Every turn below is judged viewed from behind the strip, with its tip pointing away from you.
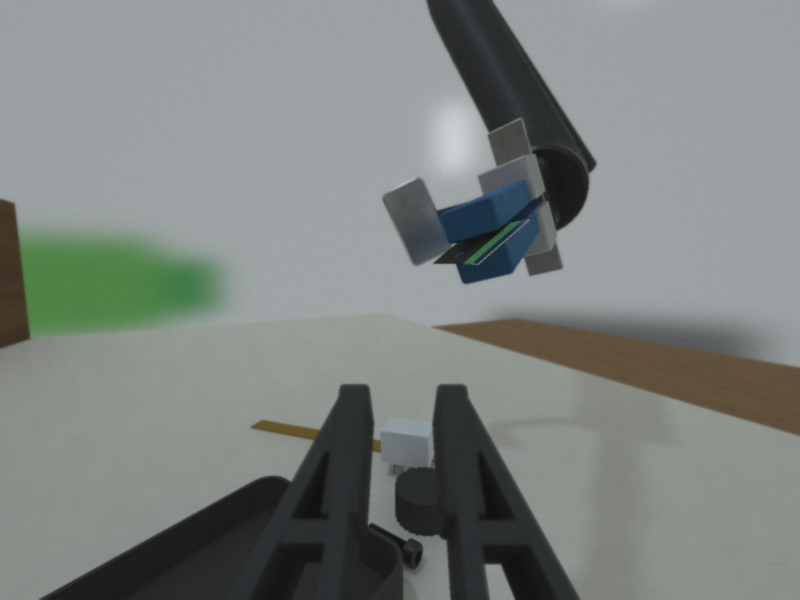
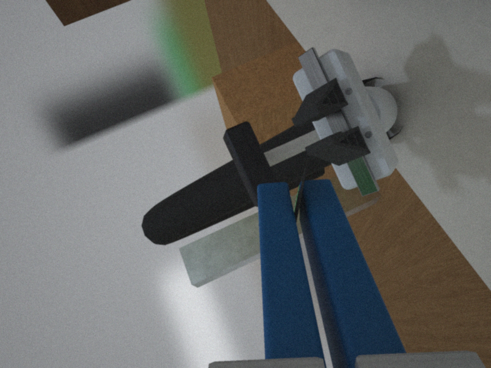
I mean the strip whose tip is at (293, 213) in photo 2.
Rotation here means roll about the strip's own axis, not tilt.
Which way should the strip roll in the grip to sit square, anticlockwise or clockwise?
Anticlockwise
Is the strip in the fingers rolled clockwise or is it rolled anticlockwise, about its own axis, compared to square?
Clockwise
